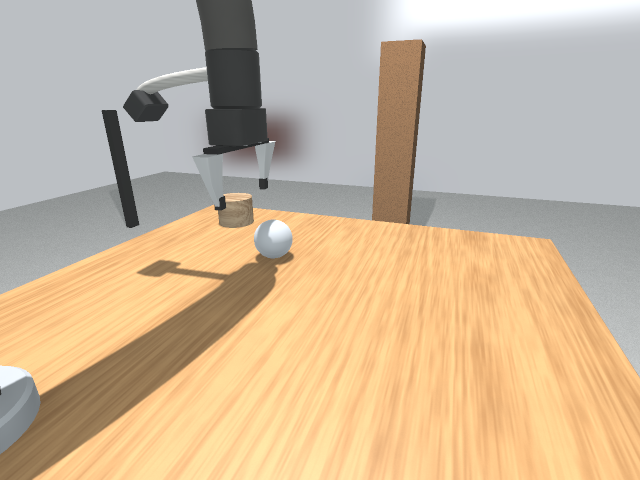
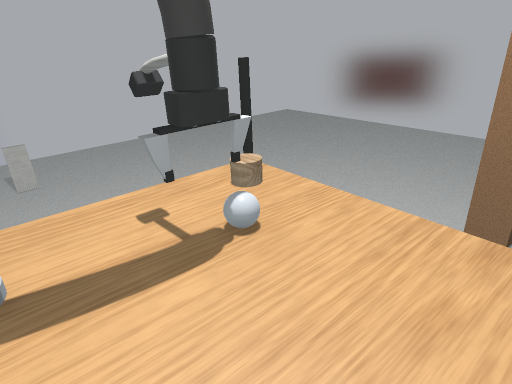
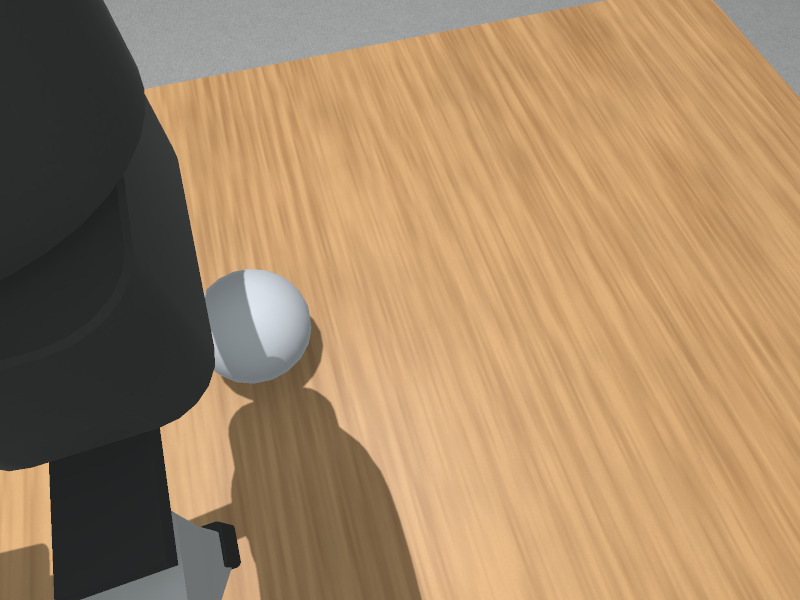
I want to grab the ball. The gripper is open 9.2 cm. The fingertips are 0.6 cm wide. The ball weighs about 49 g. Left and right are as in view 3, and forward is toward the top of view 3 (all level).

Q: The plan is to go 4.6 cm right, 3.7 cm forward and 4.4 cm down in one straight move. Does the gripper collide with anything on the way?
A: No.
